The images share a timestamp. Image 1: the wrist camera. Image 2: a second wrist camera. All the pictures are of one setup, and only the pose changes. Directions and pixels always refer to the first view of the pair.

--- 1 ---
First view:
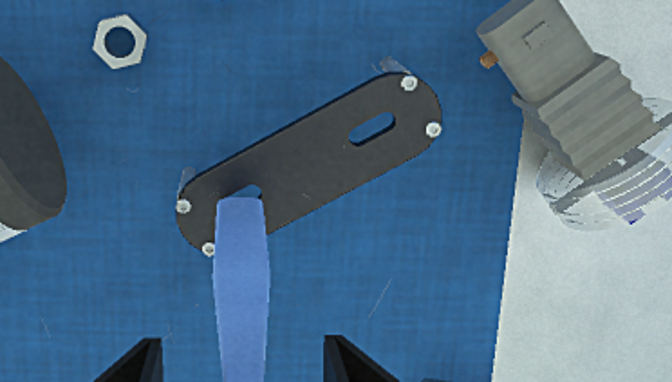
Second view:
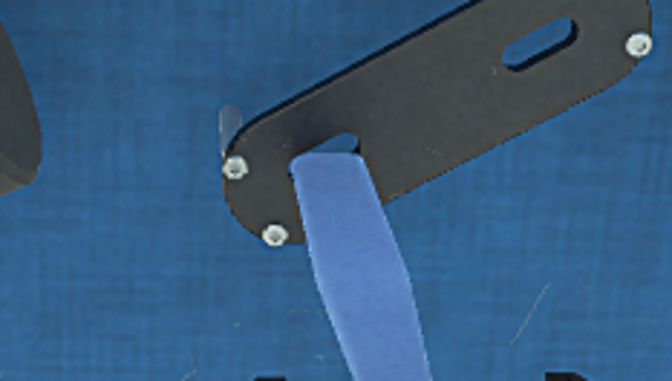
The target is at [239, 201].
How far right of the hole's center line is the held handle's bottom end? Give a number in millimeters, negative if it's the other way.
0.2

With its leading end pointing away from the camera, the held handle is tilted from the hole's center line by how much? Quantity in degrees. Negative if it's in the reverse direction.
0

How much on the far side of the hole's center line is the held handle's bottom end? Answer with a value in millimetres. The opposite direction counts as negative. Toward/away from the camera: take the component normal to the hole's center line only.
-0.1

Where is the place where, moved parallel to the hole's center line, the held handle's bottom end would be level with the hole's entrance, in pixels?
[239, 200]

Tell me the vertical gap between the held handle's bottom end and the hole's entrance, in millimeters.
0.7 mm

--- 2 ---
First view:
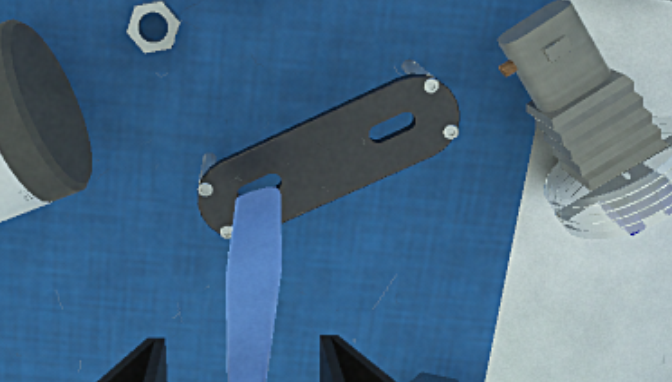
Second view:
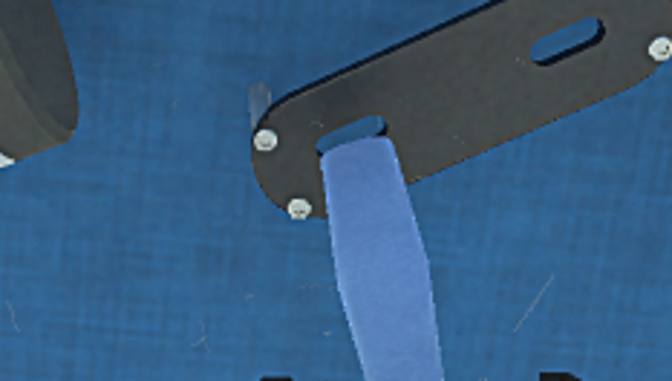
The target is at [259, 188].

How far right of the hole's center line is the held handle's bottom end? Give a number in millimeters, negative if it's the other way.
-0.4

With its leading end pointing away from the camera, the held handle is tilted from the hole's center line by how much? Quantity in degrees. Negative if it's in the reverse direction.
-1

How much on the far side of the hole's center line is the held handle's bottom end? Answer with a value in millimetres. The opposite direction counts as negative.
-1.8

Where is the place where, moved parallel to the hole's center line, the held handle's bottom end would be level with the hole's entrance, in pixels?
[257, 183]

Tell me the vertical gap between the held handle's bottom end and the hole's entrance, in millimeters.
11.6 mm

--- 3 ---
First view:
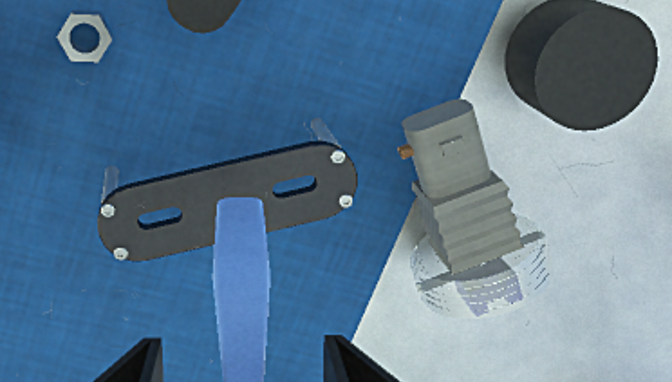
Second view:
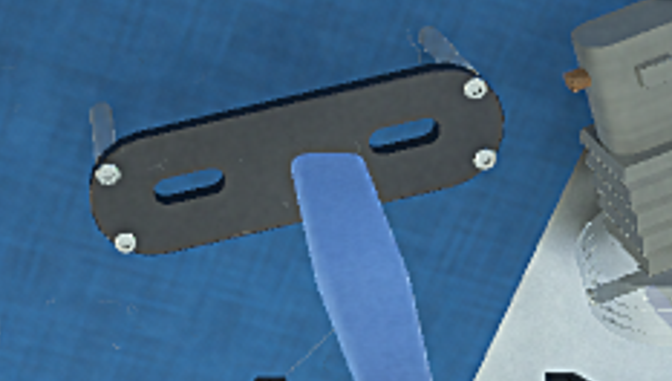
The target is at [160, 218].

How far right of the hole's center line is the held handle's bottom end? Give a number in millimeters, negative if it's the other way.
26.3

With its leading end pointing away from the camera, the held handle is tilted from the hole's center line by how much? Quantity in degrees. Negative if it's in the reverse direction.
5

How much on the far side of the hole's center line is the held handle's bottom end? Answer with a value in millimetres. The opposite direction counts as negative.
-9.5

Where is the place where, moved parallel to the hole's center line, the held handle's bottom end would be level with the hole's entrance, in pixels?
[234, 180]

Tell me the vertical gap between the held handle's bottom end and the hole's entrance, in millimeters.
17.7 mm

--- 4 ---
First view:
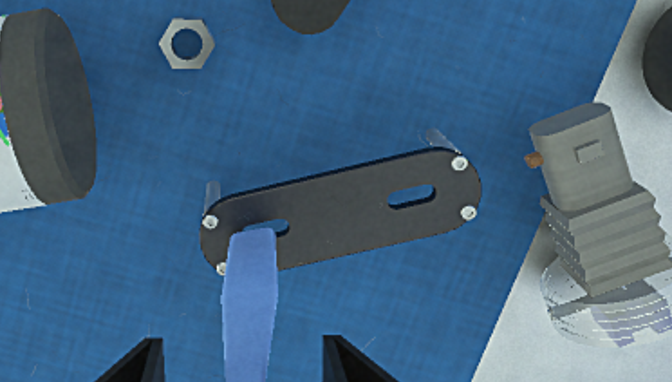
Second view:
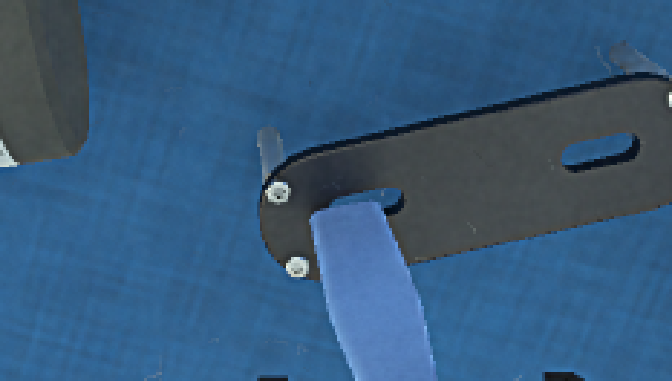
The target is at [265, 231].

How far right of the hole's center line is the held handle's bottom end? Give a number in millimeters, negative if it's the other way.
-4.2

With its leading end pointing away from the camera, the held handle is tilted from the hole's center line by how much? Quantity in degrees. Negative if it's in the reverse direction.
6

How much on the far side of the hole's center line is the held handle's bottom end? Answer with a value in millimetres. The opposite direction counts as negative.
0.7

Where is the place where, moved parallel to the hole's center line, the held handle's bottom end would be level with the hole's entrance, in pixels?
[252, 234]

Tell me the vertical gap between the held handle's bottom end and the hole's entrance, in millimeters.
0.3 mm

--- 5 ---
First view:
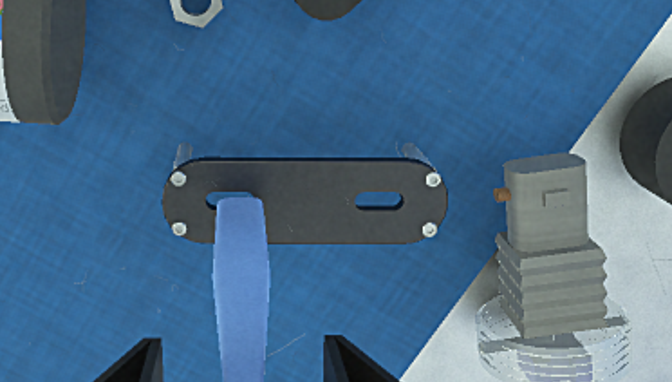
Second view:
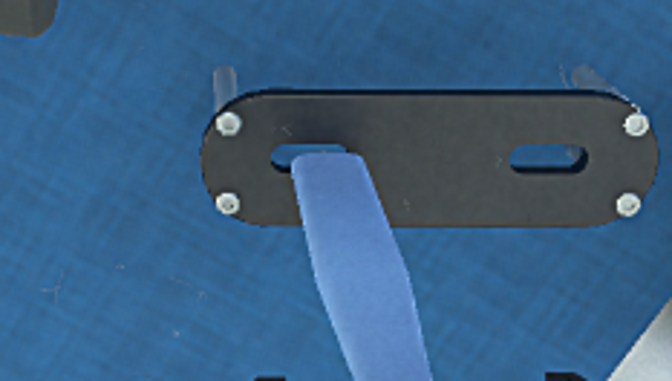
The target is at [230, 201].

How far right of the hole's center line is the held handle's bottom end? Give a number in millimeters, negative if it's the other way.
3.1

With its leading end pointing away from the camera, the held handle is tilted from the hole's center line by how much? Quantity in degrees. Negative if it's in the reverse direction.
0

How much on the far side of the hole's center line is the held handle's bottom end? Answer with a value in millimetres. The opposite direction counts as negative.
0.1

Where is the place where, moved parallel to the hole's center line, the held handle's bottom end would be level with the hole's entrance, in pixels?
[239, 201]

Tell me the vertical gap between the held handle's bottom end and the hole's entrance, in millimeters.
0.1 mm

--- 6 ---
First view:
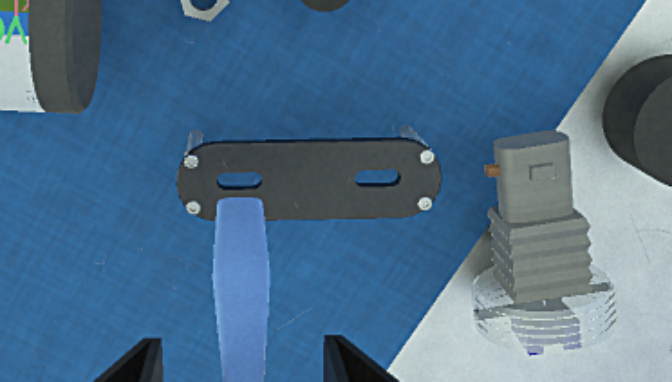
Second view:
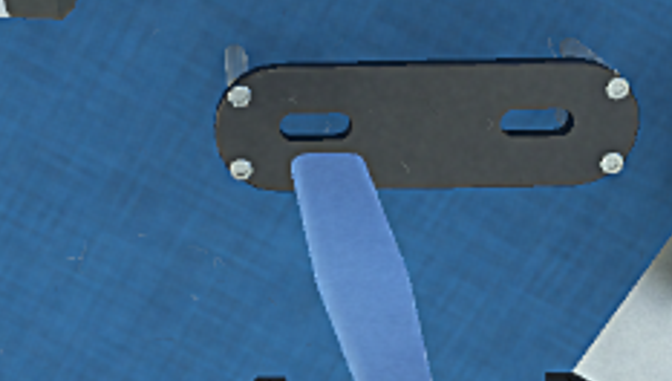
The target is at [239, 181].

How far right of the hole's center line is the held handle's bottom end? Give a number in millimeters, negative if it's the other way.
0.0

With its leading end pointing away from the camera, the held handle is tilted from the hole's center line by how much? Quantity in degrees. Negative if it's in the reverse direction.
0

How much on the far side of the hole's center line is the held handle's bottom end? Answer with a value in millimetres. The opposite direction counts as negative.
0.0

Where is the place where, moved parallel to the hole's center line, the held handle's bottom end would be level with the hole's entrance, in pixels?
[239, 181]

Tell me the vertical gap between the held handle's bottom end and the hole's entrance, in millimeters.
21.4 mm
